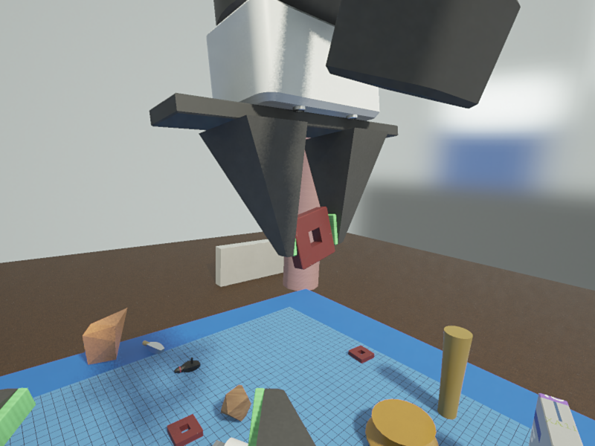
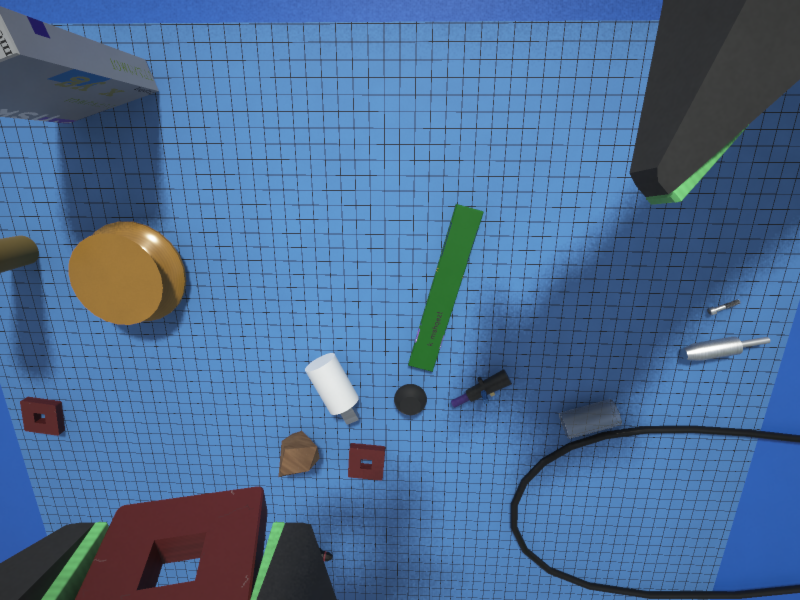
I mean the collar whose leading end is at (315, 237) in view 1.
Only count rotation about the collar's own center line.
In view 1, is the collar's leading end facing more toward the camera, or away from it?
toward

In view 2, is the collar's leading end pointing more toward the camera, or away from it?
toward

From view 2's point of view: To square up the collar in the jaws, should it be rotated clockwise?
yes
